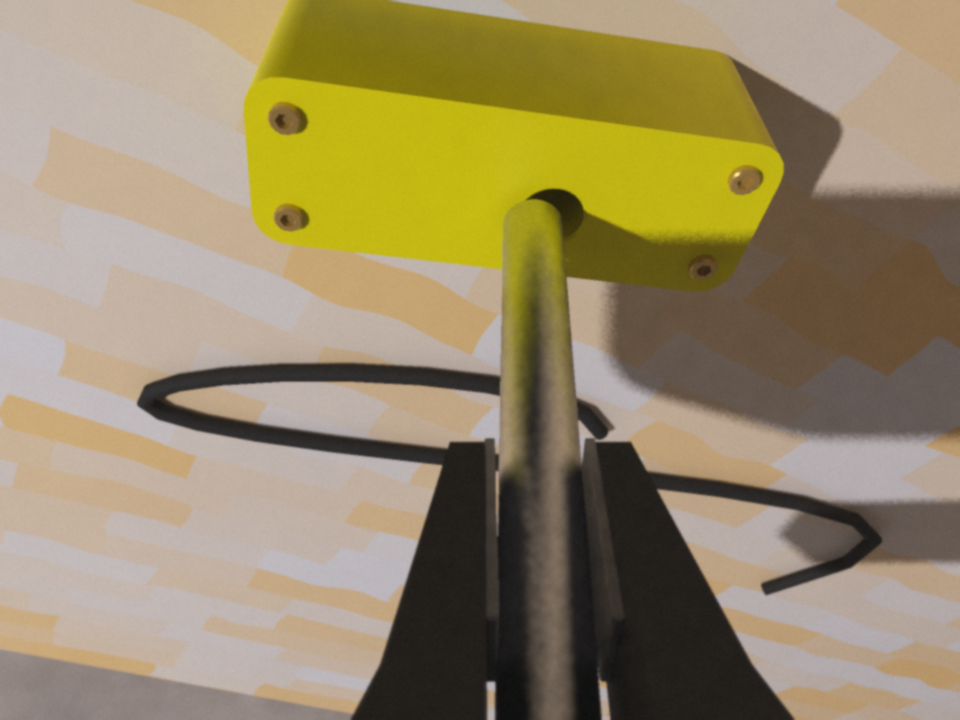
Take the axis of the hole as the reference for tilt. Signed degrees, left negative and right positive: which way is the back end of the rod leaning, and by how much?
-2°

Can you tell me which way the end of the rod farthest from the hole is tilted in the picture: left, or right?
Left

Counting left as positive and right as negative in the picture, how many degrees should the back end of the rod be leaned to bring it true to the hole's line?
-2°

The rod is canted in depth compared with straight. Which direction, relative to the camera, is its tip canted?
Away from the camera

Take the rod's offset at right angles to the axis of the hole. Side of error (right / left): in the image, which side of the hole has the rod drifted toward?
Left

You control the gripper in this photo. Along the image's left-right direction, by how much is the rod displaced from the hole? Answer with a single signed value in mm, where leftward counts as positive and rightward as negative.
+3.0 mm

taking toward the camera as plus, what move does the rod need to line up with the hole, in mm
-0.6 mm
